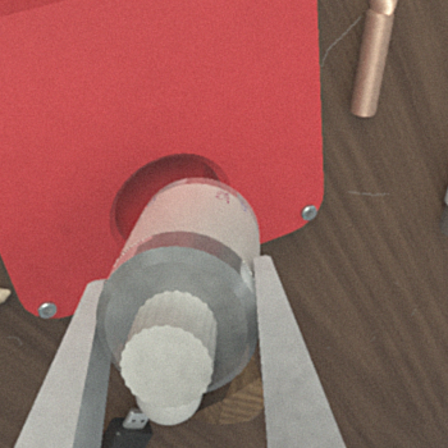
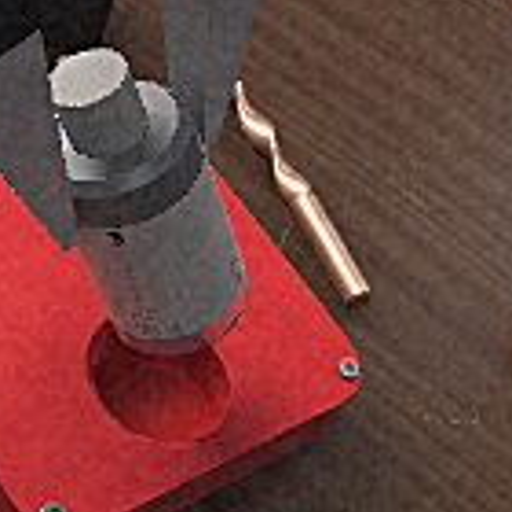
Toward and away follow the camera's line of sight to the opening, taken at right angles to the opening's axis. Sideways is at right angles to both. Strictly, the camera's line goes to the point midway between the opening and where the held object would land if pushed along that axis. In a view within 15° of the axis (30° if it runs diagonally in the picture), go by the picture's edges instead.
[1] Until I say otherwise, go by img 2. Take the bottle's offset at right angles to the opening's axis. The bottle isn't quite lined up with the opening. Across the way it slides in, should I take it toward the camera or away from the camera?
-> toward
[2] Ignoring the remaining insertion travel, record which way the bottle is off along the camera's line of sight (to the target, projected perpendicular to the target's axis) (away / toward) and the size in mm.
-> Away, 3.8 mm
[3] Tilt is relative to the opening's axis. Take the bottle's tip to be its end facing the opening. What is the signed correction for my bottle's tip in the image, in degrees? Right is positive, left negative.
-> -29.9°
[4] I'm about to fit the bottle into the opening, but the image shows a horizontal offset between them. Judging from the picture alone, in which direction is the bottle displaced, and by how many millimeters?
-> Left, 3.5 mm.
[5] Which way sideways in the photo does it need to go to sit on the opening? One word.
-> right
